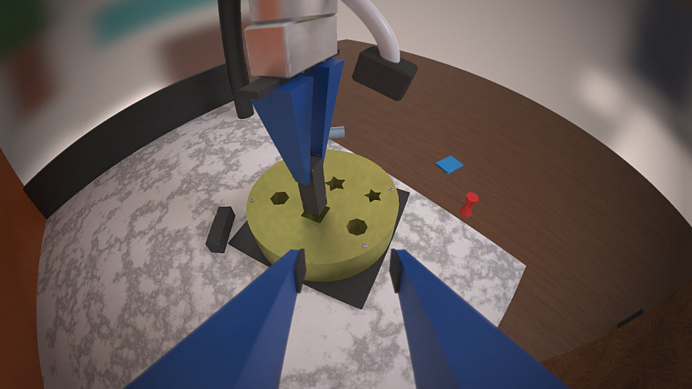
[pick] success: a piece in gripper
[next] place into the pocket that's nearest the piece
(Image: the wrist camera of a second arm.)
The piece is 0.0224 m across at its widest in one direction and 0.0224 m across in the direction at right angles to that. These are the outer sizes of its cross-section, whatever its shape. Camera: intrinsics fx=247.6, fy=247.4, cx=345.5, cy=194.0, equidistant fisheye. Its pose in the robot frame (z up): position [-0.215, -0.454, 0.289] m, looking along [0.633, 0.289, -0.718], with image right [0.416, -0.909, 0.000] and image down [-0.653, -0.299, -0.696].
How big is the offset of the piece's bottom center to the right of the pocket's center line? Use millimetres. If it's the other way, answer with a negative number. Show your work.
Bottom at (315, 206), pocket at (315, 211)
Gap along the axis ≈ 3.3 mm
Pushed straight in, it lands at (315, 208)
Its miss has a component of 0.6 px to the right
Scale that way ≈ 0.78 px/mm
Offset = 0.6 / 0.78 = 0.8 mm
So: +0.8
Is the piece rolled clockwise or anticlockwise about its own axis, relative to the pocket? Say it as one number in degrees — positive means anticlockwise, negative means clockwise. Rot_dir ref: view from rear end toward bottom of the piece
+1
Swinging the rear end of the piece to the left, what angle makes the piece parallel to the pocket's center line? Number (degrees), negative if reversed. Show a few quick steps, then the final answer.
Bottom at (315, 206)
50 mm back along its center line: (310, 176)
If it were straight, that would be at (311, 177)
The difference has a component of 1.0 px to the left
At about 0.88 px/mm, that's 1.0 / 0.88 = 1.1 mm
Its rear end leans asin(1.1 / 50) = 1° that way, so its bottom points to the right
So: -1
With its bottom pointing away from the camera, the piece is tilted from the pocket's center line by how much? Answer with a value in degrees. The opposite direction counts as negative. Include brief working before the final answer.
Bottom at (315, 206)
50 mm back along its center line: (310, 176)
If it were straight, that would be at (311, 177)
The difference has a component of 0.8 px further from the camera
At about 0.59 px/mm, that's 0.8 / 0.59 = 1.4 mm
Its rear end leans asin(1.4 / 50) = 2° that way, so its bottom points nearer to the camera
So: -2
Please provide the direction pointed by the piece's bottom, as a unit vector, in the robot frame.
[-0.01, -0.04, -1.00]
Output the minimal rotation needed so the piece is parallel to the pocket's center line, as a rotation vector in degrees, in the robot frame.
[2, -1, 0]
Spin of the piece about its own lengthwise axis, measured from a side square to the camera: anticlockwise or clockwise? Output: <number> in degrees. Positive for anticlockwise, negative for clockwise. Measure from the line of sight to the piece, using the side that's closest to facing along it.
-36
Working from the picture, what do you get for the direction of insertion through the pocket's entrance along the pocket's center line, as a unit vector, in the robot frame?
[0.00, 0.00, -1.00]
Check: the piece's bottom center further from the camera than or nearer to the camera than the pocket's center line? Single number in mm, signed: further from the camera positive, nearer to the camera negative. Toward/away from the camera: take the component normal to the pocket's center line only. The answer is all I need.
+5.1
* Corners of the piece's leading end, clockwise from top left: (312, 198), (327, 203), (319, 215), (303, 210)
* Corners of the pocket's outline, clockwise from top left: (311, 200), (330, 207), (320, 223), (300, 215)
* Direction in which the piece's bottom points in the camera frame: [0.03, 0.71, 0.70]
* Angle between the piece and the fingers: 2 degrees
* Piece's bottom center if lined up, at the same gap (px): (315, 210)
